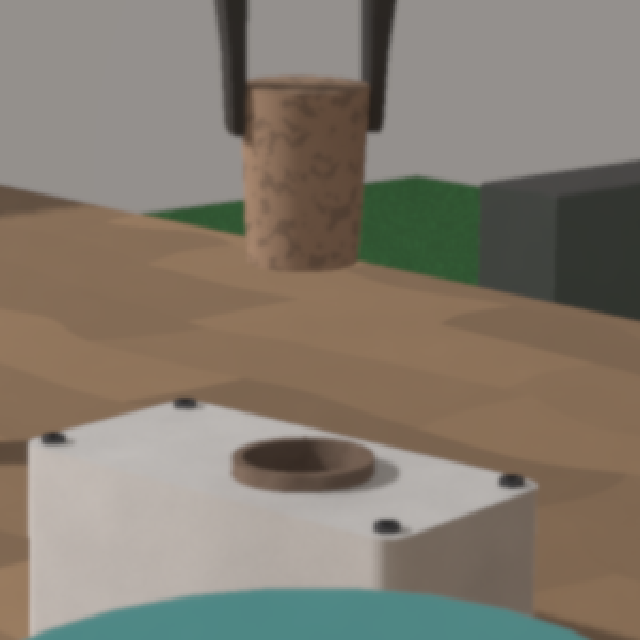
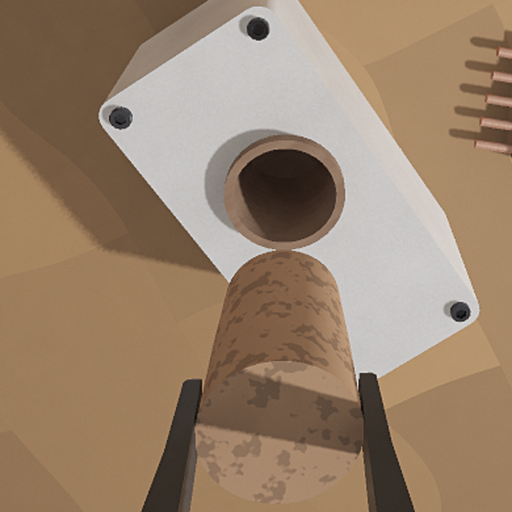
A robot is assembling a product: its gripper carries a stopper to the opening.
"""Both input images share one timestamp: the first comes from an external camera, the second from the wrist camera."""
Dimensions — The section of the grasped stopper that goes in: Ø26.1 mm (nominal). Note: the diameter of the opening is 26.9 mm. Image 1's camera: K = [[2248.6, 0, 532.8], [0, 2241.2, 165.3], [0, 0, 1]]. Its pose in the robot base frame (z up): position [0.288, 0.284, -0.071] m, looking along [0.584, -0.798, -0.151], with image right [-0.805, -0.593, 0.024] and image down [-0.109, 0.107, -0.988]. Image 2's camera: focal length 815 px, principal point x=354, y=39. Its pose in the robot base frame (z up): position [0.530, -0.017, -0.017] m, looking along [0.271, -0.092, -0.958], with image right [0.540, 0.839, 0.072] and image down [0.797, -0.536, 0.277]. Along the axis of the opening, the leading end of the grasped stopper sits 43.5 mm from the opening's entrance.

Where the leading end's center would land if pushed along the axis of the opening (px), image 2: x=285, y=203
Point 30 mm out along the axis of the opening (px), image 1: x=304, y=322

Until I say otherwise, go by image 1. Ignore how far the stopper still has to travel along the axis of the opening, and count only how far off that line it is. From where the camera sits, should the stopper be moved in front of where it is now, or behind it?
in front

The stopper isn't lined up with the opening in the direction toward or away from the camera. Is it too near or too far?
Too far
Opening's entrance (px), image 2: x=284, y=196
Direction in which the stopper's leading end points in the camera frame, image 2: [-0.07, -0.25, 0.96]
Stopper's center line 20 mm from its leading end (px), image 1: x=304, y=170

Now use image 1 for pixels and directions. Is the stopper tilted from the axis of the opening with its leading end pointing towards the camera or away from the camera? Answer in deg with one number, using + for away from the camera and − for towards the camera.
+1
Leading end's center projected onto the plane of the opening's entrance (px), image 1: x=301, y=453
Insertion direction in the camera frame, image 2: [-0.07, -0.28, 0.96]
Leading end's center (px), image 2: x=282, y=301
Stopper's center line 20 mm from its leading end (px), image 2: x=281, y=361
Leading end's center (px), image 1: x=302, y=260
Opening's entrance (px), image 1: x=303, y=455
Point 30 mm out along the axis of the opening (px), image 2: x=283, y=258
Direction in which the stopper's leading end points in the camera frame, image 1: [-0.03, 0.98, 0.17]

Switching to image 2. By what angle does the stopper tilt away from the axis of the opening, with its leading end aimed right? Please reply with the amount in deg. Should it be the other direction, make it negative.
0
